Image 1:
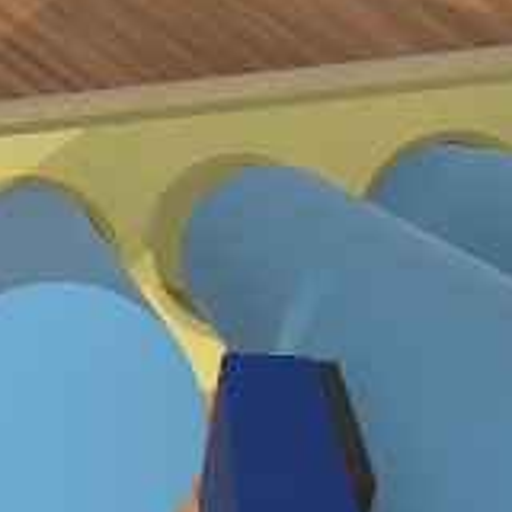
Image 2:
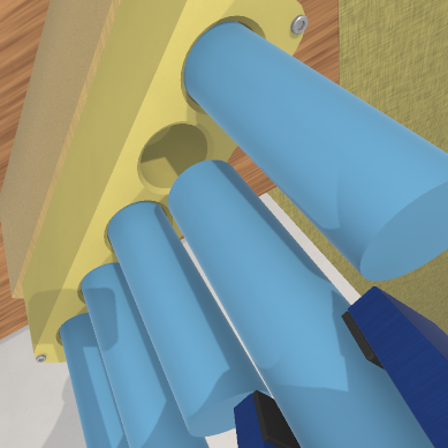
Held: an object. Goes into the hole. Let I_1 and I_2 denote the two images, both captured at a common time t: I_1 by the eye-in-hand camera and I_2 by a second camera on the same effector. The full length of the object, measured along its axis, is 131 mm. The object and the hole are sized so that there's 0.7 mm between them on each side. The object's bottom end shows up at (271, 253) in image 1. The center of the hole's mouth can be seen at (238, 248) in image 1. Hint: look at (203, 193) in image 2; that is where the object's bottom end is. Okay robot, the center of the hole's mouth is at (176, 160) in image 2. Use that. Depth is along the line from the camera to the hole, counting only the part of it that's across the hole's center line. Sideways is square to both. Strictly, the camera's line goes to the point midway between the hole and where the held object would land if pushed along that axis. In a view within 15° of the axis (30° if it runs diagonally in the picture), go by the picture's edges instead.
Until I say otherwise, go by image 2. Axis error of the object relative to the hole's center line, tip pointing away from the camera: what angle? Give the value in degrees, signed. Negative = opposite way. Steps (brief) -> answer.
Tip at (203, 193)
50 mm back along its center line: (268, 287)
If it were straight, that would be at (273, 290)
The difference has a component of 5.4 px towards the camera
At about 1.68 px/mm, that's 5.4 / 1.68 = 3.2 mm
Its back end leans asin(3.2 / 50) = 4° that way, so its tip points away from the camera
So: +4
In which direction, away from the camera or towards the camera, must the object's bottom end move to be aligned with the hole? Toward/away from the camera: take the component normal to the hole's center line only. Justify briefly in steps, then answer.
Image 2: tip at (203, 193), hole at (176, 160)
Image 1: tip at (271, 253), hole at (238, 248)
Let g be the gap along the axis, d the offset away from image 2's camera, and s the offset to the right in image 2
s ≈ 1.0 mm
In image 2 it looks 16.3 mm out along the axis: 0.64 g + 0.77 d = 16.3
In image 1 it looks -2.1 mm across the axis (down is positive): -0.99 d + 0.15 s = -2.1
Solving: g = 22.7 mm, d = 2.3 mm
So: towards
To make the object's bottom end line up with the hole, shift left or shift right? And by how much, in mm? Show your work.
Tip at (203, 193), hole at (176, 160)
Gap along the axis ≈ 22.8 mm
Pushed straight in, it lands at (180, 162)
Its miss has a component of 2.5 px right
Scale that way ≈ 2.48 px/mm
Offset = 2.5 / 2.48 = 1.0 mm
So: left, 1.0 mm
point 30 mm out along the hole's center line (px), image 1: (282, 277)
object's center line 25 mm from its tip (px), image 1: (314, 293)
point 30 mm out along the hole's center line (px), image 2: (206, 203)
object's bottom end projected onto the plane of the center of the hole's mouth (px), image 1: (239, 234)
